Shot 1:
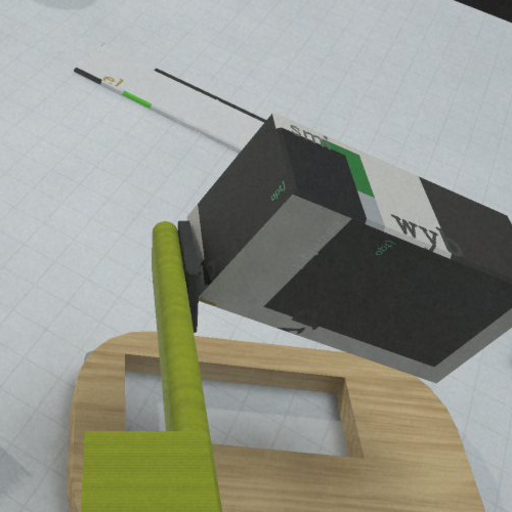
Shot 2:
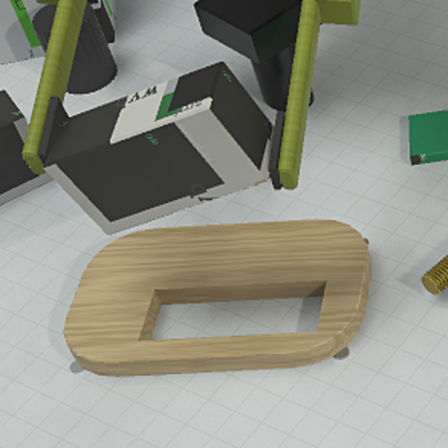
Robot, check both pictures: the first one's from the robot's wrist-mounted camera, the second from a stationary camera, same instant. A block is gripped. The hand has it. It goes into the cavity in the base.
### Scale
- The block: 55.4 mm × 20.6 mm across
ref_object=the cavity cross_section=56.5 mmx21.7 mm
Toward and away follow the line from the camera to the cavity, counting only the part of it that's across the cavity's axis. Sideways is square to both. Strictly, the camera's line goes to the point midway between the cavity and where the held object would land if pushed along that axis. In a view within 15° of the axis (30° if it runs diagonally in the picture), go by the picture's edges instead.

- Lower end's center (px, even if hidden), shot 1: [310, 302]
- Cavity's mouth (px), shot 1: [241, 404]
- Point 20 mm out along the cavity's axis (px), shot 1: [265, 356]
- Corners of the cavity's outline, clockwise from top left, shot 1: [124, 353], [344, 377], [364, 458], [125, 435]
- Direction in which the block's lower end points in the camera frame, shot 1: [-0.47, 0.68, 0.57]
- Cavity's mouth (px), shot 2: [233, 310]
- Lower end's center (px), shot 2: [194, 185]
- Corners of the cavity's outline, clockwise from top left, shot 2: [154, 289], [326, 280], [316, 331], [138, 340]
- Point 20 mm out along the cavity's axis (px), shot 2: [216, 265]
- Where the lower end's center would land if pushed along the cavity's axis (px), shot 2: [237, 295]
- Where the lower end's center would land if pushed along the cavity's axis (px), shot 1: [244, 428]
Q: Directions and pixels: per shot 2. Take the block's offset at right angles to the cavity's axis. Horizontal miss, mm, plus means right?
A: 2.7 mm
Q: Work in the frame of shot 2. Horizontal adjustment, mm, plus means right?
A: -2.7 mm
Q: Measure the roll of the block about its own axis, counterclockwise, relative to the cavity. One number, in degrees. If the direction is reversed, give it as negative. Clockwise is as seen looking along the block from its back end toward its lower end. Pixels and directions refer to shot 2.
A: 0
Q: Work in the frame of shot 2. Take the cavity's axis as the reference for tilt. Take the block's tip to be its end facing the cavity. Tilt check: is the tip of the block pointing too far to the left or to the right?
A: right
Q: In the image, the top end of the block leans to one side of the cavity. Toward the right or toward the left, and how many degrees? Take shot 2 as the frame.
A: Toward the left, 17°
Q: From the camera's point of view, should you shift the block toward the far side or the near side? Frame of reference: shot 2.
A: The near side
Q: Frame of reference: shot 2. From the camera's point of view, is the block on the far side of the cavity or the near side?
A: The far side
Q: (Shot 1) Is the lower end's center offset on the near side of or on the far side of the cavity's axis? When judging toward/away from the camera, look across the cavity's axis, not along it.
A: Near side
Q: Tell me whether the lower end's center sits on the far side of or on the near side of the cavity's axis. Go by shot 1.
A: Near side
